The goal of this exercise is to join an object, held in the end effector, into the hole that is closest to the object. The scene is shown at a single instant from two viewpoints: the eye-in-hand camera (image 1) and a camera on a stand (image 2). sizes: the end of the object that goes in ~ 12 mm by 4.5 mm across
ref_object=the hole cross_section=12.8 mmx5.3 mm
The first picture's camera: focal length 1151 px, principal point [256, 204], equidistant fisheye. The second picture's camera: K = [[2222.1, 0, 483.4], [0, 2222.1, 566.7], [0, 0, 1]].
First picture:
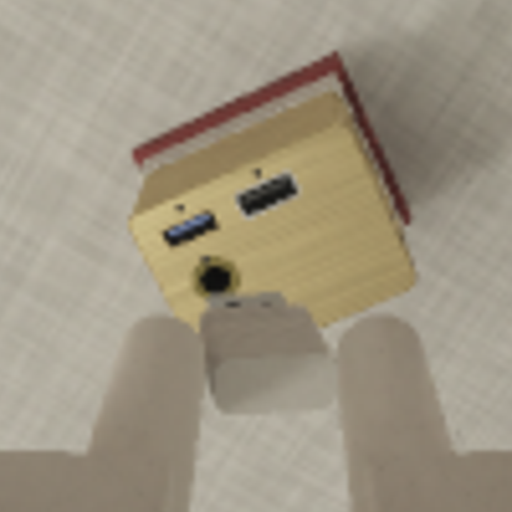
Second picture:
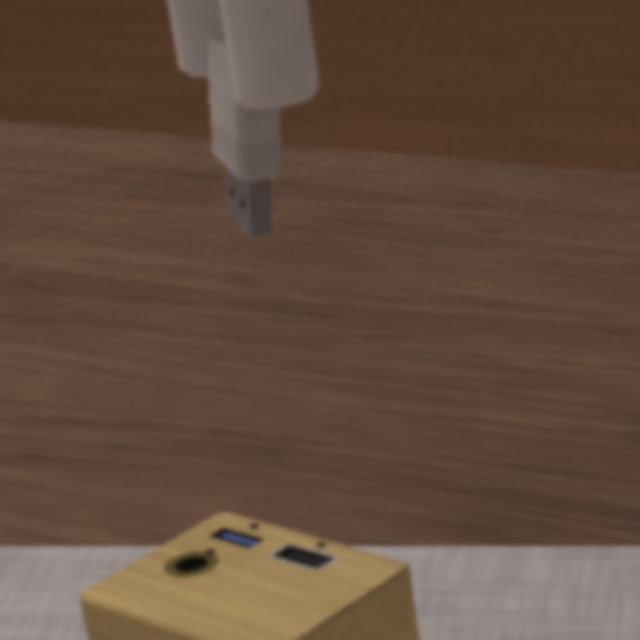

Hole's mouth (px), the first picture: [267, 195]
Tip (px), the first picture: [245, 306]
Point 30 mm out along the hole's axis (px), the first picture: [267, 238]
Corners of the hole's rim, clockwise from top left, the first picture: [235, 196], [288, 172], [299, 193], [246, 217]
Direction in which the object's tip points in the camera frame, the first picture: [-0.13, -0.22, 0.97]
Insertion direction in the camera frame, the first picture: [0.01, -0.29, 0.96]
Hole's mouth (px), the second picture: [303, 556]
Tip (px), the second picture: [249, 224]
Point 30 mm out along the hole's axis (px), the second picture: [280, 420]
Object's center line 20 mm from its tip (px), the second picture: [245, 123]
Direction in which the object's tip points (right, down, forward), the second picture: [-0.01, 0.84, 0.54]
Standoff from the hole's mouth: 6.87 cm
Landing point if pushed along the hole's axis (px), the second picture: [302, 548]
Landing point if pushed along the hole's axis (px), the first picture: [251, 189]
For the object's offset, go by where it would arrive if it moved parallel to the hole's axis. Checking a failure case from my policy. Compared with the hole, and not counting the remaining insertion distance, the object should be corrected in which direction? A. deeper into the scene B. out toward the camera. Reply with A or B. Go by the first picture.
A
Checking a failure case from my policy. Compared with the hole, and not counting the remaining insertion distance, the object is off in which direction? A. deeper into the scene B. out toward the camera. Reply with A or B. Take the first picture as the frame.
B
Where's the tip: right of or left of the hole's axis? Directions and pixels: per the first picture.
Left
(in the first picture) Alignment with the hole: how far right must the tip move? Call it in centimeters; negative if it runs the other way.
0.34
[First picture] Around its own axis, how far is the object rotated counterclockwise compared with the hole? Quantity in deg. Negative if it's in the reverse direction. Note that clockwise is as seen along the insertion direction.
-25
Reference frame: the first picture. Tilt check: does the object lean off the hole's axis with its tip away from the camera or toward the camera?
Away
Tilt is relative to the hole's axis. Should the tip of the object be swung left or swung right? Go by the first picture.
It should be swung right.
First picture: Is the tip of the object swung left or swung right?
It's swung left.
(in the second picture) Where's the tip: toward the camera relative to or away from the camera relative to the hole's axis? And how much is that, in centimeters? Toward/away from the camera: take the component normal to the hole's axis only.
Away, 0.36 cm
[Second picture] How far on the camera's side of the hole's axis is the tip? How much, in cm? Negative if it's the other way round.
-0.36
